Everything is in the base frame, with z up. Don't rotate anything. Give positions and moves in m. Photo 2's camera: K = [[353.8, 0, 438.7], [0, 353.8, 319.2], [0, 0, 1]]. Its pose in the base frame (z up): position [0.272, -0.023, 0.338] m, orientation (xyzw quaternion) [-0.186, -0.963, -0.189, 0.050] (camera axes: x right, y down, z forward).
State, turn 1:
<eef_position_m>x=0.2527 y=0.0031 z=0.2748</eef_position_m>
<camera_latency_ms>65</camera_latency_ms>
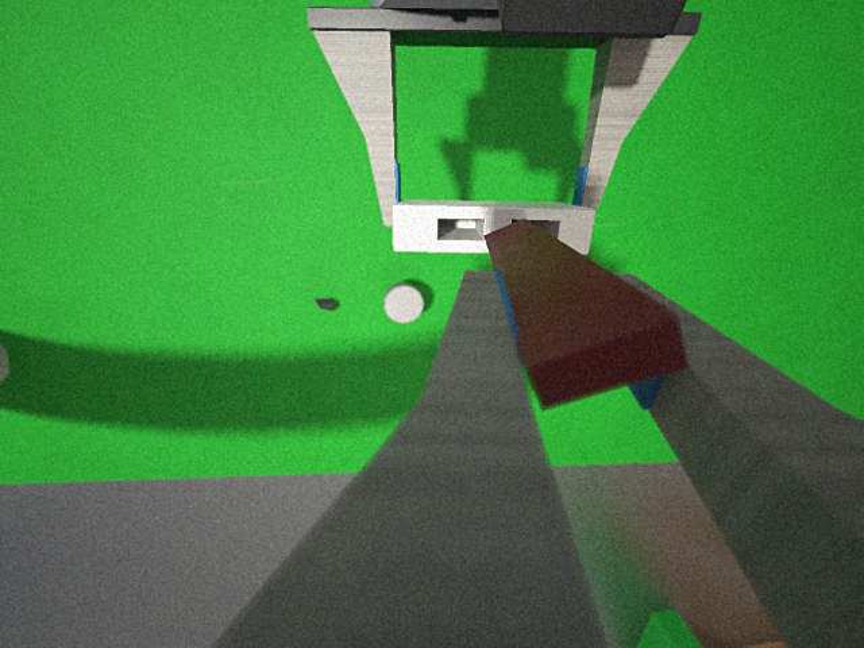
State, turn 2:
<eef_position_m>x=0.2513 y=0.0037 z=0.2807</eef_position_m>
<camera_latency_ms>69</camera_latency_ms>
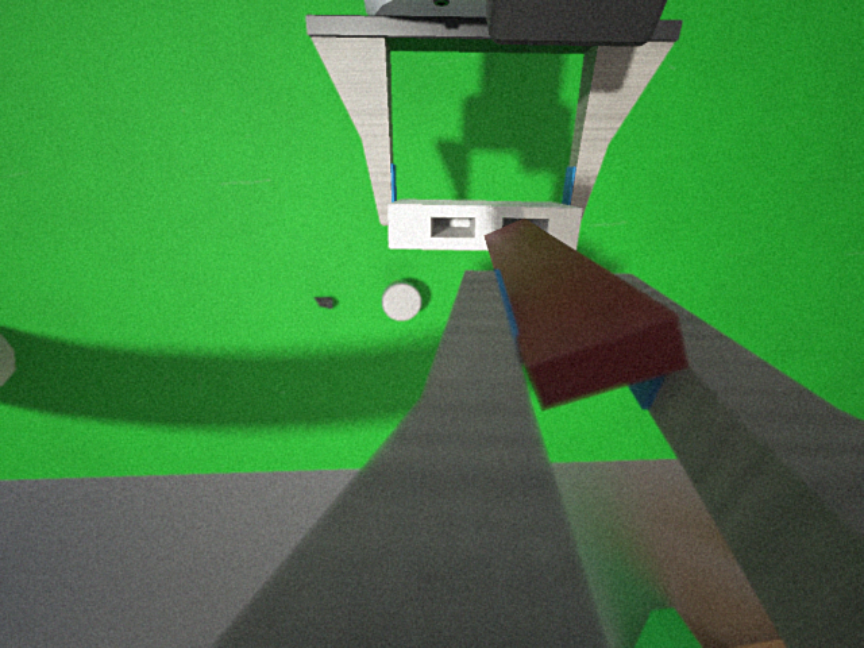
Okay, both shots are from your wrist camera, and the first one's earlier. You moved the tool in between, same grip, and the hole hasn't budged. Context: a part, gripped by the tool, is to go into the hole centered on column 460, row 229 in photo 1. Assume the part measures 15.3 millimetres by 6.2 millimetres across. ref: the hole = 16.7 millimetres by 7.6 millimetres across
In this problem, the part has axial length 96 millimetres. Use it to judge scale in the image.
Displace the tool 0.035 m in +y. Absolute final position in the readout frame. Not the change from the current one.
x=0.2513 y=0.0387 z=0.2807
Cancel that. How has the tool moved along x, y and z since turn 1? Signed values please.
x=-0.0014 y=0.0006 z=0.0059
